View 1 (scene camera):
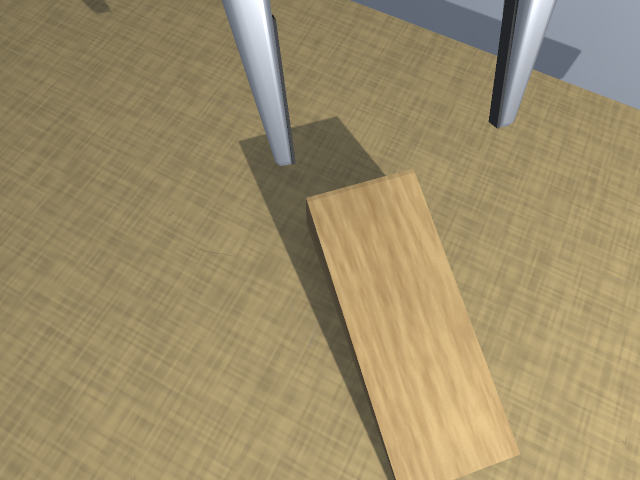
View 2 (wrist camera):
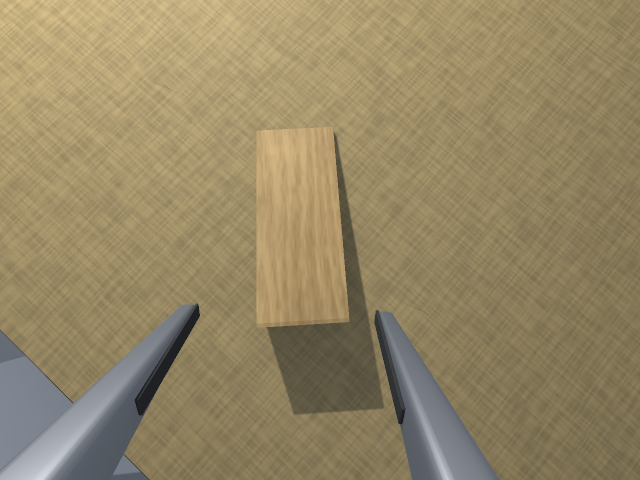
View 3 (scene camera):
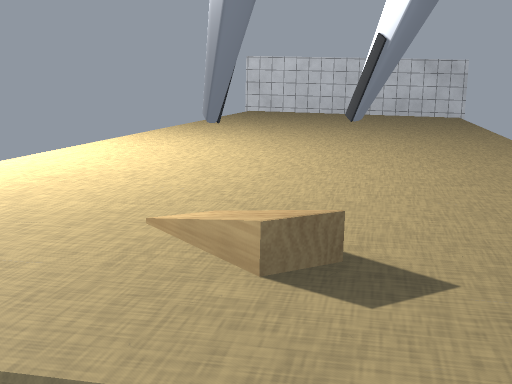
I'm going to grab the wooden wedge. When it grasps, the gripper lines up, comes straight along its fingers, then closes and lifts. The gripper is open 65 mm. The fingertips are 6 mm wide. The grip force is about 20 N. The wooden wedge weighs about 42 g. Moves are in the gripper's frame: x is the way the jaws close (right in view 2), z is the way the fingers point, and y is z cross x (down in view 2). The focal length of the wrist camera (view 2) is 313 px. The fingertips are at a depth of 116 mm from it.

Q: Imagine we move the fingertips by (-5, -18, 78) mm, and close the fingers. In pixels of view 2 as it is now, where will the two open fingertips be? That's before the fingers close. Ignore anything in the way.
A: (236, 202) and (348, 207)

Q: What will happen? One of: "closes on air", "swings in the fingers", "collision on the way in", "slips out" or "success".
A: success

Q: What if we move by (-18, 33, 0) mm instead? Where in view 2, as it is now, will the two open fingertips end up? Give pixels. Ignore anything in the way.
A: (164, 374) and (322, 379)

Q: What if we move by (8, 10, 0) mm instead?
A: (223, 332) and (392, 338)

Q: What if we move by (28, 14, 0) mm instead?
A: (276, 342) and (443, 348)
